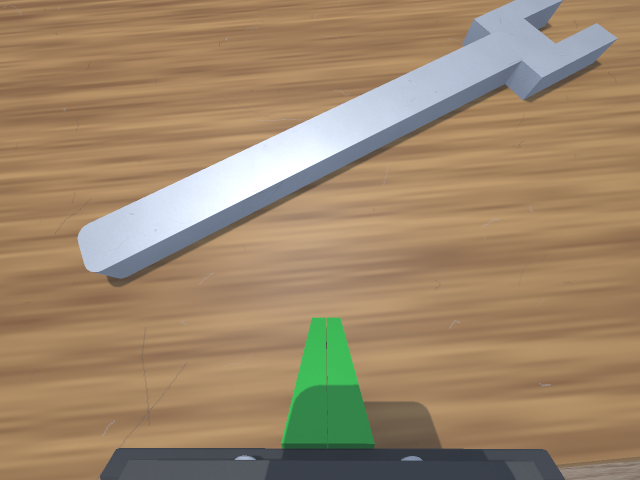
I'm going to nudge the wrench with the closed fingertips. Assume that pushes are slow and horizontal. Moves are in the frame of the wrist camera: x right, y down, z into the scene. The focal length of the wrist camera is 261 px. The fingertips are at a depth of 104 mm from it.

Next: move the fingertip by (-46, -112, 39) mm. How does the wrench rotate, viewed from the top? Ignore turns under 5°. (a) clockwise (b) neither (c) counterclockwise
a

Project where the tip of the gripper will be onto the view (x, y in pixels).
(241, 97)

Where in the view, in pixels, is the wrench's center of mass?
(388, 113)
